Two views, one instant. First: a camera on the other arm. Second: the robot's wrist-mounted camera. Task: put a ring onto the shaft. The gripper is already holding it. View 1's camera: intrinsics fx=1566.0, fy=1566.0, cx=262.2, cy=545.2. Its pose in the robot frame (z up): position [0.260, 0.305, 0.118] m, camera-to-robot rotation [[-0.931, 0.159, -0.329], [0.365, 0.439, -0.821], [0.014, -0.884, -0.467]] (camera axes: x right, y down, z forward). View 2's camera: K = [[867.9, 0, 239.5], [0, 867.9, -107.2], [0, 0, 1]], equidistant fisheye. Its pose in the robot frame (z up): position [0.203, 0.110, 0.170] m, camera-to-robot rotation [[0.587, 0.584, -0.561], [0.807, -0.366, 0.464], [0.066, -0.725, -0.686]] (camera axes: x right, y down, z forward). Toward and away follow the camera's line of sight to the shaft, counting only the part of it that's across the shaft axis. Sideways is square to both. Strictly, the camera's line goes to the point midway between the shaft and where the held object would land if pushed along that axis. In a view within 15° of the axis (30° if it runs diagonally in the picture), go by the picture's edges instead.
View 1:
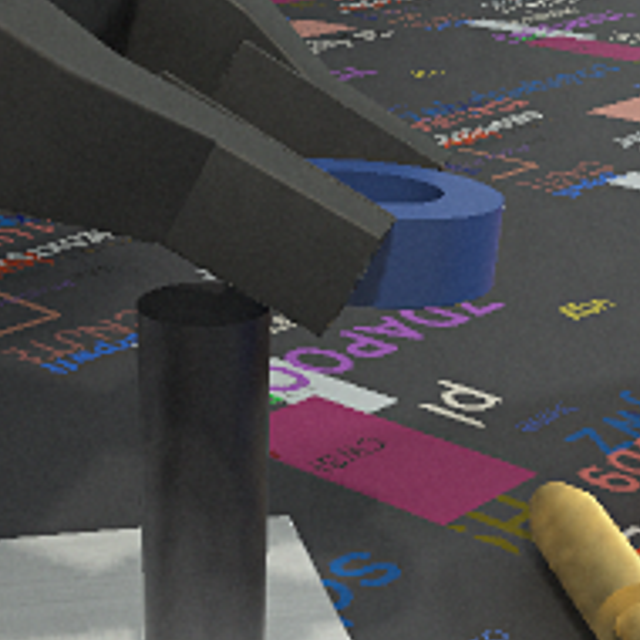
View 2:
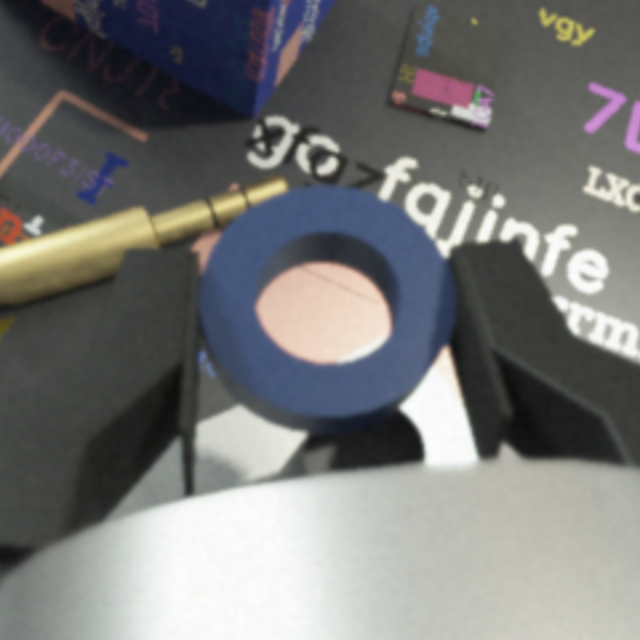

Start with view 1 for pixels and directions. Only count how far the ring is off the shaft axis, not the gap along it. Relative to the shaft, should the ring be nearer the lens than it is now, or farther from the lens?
Nearer

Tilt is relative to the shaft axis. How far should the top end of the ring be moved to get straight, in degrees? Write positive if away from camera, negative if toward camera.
-3°

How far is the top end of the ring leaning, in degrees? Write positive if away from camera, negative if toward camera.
+3°

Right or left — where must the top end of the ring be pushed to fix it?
It must be pushed to the left.
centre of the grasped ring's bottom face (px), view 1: (359, 272)
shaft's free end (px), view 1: (203, 303)
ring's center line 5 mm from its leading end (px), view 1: (364, 229)
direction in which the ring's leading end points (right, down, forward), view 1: [-0.07, 0.91, 0.42]
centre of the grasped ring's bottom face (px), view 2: (322, 323)
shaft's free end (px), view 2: (366, 454)
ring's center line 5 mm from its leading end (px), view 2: (325, 309)
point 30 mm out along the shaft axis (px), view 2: (427, 401)
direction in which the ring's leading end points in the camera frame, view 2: [0.00, 0.75, 0.66]
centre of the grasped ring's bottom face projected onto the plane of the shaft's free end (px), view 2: (317, 331)
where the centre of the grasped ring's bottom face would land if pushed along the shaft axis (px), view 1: (358, 303)
